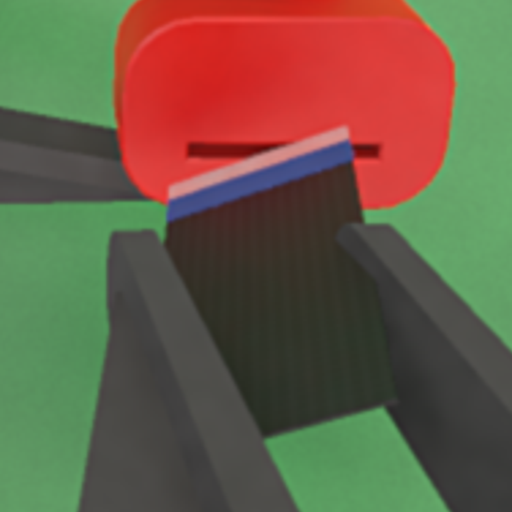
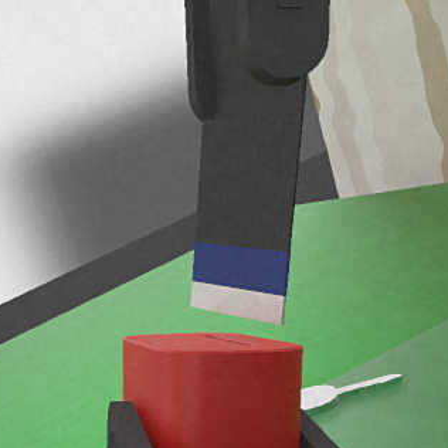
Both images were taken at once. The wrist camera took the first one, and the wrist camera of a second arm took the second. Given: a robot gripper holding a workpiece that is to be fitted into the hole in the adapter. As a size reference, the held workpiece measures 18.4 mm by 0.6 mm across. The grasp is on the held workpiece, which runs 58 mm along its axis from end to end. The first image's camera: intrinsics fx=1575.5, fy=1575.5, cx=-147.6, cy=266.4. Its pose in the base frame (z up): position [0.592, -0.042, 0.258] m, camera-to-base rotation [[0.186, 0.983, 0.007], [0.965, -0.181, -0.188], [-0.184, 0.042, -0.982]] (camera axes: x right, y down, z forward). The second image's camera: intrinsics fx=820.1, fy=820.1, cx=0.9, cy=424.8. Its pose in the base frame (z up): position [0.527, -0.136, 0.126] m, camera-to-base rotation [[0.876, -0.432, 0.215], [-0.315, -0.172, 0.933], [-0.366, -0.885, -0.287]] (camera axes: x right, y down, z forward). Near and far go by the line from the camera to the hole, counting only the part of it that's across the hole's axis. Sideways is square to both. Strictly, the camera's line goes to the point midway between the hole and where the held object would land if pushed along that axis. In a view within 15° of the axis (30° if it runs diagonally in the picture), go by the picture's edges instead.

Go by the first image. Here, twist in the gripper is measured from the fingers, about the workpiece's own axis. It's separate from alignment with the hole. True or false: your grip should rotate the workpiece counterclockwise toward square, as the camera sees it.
False
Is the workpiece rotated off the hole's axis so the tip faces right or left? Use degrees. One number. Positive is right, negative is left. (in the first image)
6.6
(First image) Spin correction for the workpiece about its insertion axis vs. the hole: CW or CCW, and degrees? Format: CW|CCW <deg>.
CW 23.5
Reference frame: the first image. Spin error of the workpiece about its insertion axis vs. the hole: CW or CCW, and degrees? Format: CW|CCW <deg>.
CCW 23.5
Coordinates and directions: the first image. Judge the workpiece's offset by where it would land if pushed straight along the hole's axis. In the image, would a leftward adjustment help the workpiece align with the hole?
No
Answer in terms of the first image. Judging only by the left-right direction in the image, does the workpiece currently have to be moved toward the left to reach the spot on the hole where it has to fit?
No
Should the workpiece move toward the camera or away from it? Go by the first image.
away
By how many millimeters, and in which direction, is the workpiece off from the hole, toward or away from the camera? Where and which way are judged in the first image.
2.0 mm toward the camera
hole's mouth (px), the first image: (283, 152)
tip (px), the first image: (257, 159)
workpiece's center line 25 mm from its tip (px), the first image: (259, 253)
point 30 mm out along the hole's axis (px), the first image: (337, 266)
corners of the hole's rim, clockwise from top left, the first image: (188, 144), (380, 145), (379, 160), (187, 159)
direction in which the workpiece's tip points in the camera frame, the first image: [0.22, -0.39, 0.89]
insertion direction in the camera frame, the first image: [0.10, -0.39, 0.91]
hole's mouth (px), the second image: (229, 339)
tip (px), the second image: (234, 315)
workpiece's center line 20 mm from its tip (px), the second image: (245, 174)
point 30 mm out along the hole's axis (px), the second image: (235, 135)
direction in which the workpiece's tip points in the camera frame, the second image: [0.01, 0.95, 0.30]
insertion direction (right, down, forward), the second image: [0.02, 0.98, 0.18]
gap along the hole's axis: 4.0 mm
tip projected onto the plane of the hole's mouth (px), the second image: (233, 341)
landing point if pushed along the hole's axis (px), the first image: (251, 146)
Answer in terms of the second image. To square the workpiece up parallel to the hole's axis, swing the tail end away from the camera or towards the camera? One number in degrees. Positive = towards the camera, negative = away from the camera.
-6.8
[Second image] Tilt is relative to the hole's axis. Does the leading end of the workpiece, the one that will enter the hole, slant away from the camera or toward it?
away
